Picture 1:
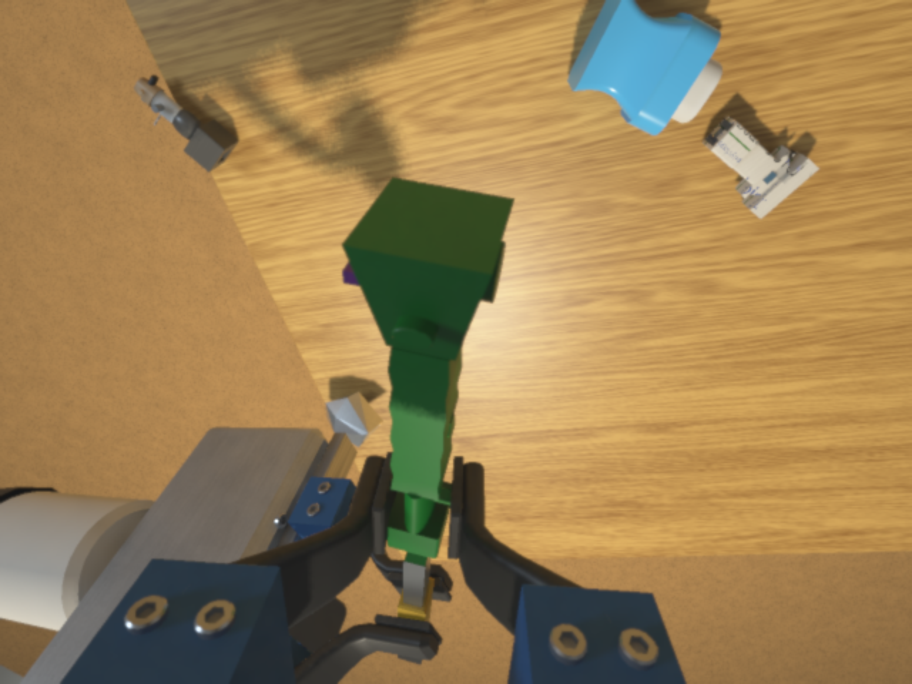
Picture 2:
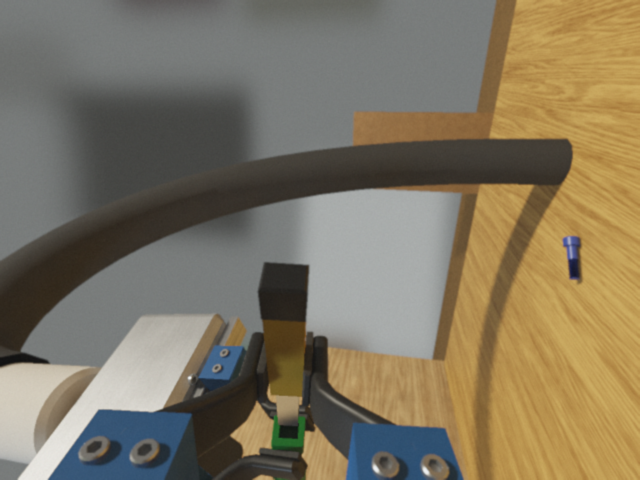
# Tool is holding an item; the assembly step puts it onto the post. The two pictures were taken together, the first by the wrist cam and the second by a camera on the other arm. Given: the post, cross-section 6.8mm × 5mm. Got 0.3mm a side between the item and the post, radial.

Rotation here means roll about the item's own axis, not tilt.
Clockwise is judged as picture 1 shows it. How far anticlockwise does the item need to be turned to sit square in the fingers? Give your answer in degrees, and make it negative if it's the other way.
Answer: 10

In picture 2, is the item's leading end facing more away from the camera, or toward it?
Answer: toward

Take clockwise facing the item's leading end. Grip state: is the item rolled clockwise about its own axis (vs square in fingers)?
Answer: no

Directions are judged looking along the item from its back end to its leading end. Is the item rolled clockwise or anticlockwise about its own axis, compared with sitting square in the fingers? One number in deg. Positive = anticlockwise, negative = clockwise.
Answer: -10
